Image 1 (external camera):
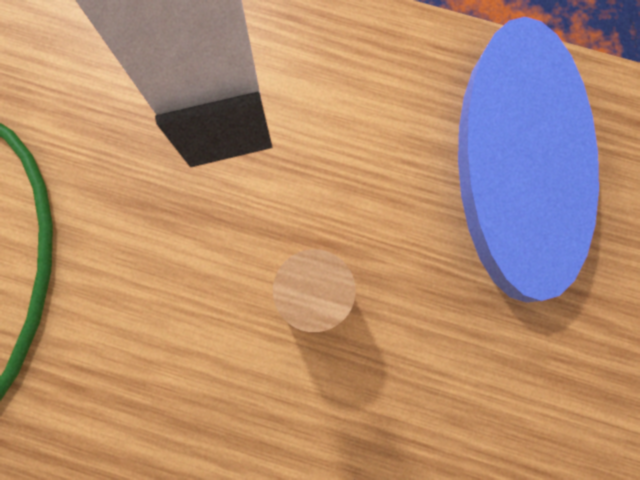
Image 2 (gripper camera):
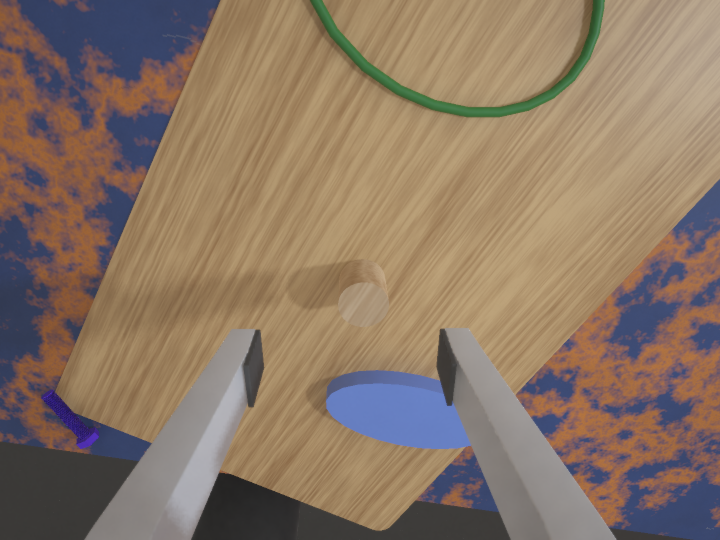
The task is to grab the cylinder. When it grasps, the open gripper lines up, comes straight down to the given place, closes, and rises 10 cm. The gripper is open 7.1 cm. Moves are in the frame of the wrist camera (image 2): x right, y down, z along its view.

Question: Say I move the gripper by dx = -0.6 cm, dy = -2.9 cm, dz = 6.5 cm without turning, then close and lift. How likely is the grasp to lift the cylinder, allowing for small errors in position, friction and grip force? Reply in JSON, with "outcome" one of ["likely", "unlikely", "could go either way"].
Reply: {"outcome": "likely"}

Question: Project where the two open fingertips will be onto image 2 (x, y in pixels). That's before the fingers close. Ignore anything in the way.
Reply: [276, 274] and [406, 274]

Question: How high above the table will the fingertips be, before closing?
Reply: 1.3 cm

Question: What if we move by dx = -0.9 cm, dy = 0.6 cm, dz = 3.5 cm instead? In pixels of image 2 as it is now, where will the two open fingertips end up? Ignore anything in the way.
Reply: [260, 349] and [407, 348]

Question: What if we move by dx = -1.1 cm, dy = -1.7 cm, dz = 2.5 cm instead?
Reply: [249, 301] and [404, 301]

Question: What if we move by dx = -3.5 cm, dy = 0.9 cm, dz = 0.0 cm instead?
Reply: [175, 372] and [351, 370]

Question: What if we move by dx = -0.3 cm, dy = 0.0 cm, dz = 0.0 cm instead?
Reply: [256, 349] and [431, 348]

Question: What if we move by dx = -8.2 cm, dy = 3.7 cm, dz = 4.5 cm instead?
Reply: [118, 406] and [260, 404]

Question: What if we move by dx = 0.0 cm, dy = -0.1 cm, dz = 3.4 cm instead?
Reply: [277, 335] and [425, 334]

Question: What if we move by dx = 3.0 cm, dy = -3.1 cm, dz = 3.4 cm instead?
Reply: [339, 270] and [487, 270]
